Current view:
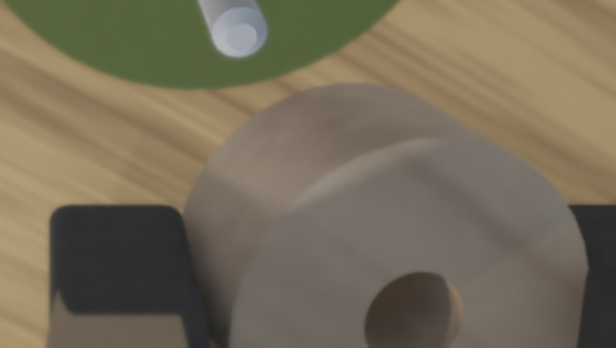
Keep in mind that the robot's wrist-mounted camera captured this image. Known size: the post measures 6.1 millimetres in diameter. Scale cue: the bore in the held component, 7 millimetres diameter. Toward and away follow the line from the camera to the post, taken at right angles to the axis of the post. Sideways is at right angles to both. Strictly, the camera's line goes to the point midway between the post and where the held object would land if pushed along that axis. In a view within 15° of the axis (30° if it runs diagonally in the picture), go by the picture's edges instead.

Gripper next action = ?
Swing the held component's rear end 13° left and 5° farther from the camera, pivoting on its leading end. Then push it straight on.
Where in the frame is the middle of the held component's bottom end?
(333, 238)
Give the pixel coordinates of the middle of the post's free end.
(241, 37)
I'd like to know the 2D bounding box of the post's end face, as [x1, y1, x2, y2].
[226, 23, 256, 51]
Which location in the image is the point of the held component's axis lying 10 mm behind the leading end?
(397, 304)
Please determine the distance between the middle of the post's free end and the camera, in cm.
11.7 cm
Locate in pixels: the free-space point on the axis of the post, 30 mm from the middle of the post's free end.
(306, 187)
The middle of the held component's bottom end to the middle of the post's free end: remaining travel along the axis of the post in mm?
37.4 mm
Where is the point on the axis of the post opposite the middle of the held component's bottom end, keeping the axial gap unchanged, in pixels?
(329, 240)
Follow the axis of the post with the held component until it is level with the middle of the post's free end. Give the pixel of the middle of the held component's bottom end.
(244, 36)
